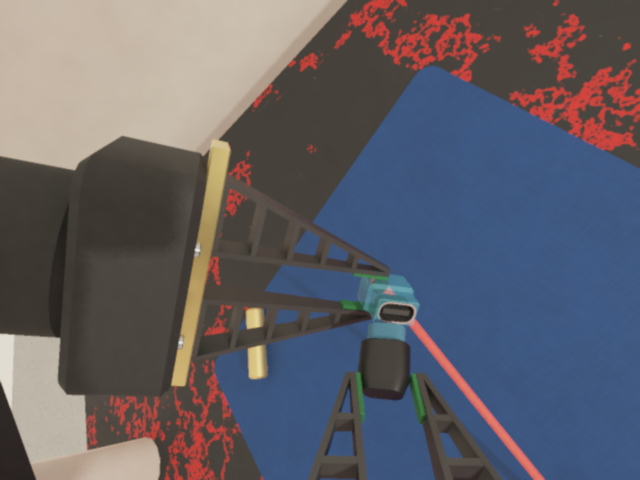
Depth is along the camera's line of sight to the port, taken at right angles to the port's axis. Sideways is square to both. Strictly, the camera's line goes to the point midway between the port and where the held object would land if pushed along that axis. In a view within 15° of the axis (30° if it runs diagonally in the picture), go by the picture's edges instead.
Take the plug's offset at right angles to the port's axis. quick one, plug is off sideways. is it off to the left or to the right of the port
to the left
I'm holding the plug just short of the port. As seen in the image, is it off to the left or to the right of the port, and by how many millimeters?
To the left, 6 mm
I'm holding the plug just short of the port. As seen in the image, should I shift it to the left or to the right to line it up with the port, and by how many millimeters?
To the right, 6 mm
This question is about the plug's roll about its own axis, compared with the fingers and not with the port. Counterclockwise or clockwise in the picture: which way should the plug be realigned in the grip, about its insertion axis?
clockwise
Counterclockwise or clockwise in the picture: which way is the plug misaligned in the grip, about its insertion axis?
counterclockwise
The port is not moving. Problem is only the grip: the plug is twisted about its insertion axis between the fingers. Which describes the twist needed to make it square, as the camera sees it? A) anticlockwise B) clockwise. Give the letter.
B
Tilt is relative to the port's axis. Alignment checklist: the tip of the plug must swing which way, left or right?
left
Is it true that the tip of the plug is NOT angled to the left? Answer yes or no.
yes
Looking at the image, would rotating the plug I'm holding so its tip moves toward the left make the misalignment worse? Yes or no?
No
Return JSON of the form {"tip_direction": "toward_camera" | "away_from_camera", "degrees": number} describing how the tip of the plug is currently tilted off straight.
{"tip_direction": "toward_camera", "degrees": 18}
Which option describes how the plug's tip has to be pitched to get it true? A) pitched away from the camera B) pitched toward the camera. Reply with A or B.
A
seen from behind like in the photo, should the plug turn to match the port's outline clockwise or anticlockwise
clockwise
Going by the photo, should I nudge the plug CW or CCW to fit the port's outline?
Nudge it 24° CW.
